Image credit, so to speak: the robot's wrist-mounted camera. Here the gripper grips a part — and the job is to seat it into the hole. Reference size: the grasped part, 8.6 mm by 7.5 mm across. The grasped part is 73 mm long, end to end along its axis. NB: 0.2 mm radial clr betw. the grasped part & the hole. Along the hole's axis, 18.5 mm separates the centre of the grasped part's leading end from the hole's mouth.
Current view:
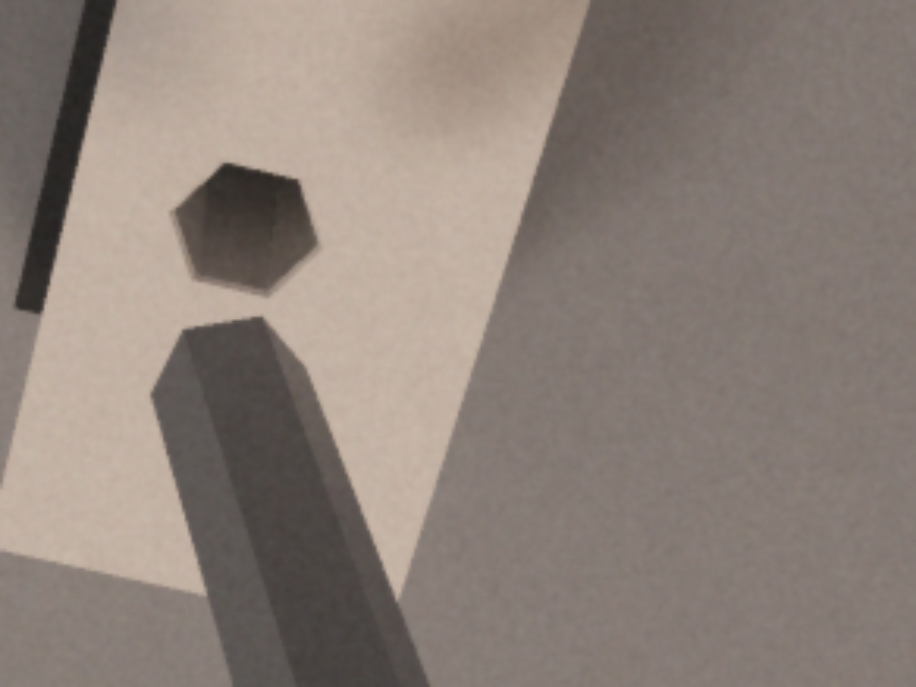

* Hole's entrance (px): (246, 229)
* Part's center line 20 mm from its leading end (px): (300, 594)
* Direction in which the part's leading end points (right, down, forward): [-0.23, -0.45, 0.86]
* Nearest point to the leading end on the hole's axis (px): (229, 379)
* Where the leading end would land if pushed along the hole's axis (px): (245, 230)
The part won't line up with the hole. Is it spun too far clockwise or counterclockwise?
It's spun 19° too far counterclockwise.
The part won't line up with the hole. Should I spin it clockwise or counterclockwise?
Spin it 19° clockwise.
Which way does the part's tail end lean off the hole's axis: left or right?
Right
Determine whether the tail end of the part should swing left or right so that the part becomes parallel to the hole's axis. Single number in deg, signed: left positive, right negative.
13
